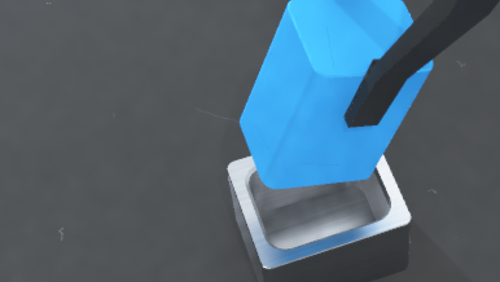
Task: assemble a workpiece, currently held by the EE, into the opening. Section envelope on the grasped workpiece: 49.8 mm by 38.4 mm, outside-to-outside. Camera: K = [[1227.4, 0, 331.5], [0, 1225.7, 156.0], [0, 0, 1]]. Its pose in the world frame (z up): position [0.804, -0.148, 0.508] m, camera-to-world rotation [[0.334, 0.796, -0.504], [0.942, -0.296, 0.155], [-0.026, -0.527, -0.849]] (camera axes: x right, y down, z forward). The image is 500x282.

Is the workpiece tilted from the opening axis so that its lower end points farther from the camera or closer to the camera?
closer
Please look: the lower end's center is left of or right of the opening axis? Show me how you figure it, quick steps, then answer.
Lower end at (305, 147), opening at (317, 192)
Gap along the axis ≈ 38.9 mm
Pushed straight in, it lands at (309, 195)
Its miss has a component of 8.2 px left
Scale that way ≈ 2.29 px/mm
Offset = 8.2 / 2.29 = 3.6 mm
So: left
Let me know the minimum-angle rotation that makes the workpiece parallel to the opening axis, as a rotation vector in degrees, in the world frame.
[21, 0, 0]
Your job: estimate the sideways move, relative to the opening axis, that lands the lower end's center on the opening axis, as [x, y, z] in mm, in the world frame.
[-0.2, 3.8, 0.0]
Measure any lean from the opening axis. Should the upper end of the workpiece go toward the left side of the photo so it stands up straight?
Yes
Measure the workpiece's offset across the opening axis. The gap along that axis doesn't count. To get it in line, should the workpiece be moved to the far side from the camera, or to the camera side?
To the far side from the camera, 1.1 mm.
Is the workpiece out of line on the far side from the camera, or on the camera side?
On the camera side, 1.1 mm.
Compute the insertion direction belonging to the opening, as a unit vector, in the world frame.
[0.00, 0.00, -1.00]
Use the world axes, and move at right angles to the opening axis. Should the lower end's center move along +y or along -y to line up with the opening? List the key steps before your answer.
Move right ≈ 3.6 mm, along [0.26, 0.96, 0.00]
Move farther from the camera ≈ 1.1 mm, along [-0.96, 0.26, 0.00]
y: 3.6 × 0.96 + 1.1 × 0.26 = 3.7 mm
So: +y
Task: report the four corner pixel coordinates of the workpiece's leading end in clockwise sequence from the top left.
(237, 116), (342, 108), (373, 178), (265, 190)
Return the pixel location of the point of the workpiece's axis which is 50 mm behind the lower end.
(344, 68)
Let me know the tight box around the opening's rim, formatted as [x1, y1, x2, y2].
[243, 135, 393, 252]
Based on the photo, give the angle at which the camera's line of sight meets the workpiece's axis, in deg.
42°
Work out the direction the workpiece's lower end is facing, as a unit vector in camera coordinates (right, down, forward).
[-0.31, 0.60, 0.74]
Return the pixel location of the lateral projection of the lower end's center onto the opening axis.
(314, 144)
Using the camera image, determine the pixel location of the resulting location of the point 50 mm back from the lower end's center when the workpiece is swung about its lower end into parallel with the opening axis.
(299, 76)
